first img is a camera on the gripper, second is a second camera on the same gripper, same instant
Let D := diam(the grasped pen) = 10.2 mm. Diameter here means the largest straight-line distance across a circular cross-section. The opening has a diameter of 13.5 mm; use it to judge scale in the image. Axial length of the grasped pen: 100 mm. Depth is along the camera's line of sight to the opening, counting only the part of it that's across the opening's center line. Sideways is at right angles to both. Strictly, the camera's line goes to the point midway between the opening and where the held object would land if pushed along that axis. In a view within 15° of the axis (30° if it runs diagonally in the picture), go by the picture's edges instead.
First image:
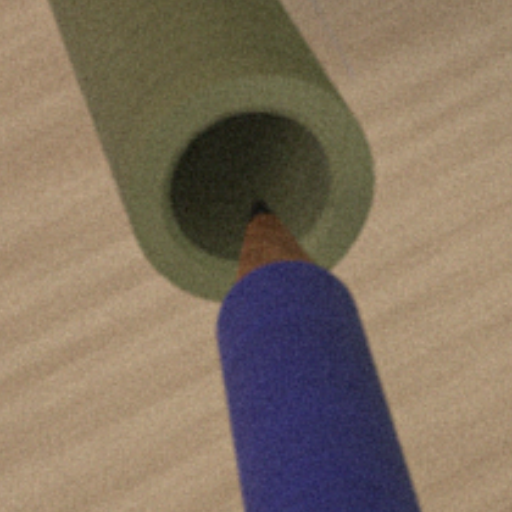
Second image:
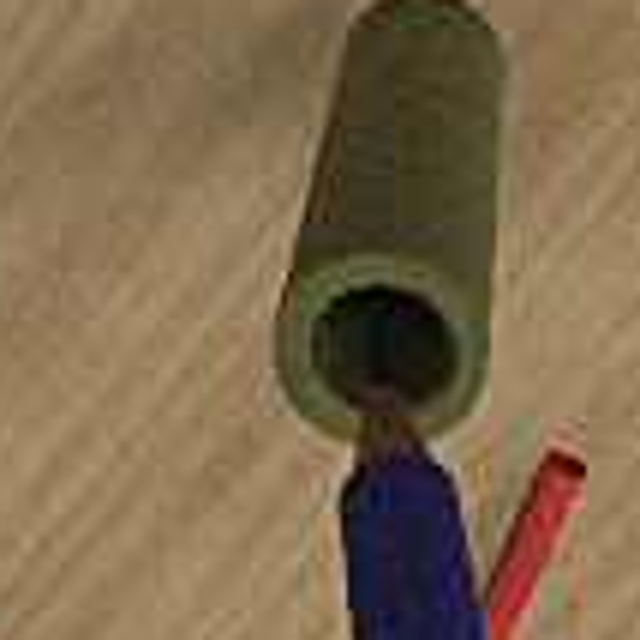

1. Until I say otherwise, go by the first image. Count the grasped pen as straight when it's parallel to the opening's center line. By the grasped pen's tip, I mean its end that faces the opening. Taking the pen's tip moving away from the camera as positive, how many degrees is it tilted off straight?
7°

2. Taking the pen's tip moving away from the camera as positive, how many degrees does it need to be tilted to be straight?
-7°
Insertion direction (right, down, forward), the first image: [-0.23, -0.37, 0.90]
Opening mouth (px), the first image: [253, 191]
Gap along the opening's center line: 2.3 mm
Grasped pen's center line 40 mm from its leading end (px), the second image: [414, 613]
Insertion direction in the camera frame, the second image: [0.18, -0.56, 0.81]
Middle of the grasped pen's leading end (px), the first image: [258, 204]
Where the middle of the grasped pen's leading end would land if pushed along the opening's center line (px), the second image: [379, 353]
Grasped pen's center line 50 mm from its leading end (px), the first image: [330, 505]
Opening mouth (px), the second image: [379, 354]
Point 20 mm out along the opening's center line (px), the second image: [362, 462]
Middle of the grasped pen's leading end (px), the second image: [377, 364]
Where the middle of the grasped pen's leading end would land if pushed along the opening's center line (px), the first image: [253, 193]
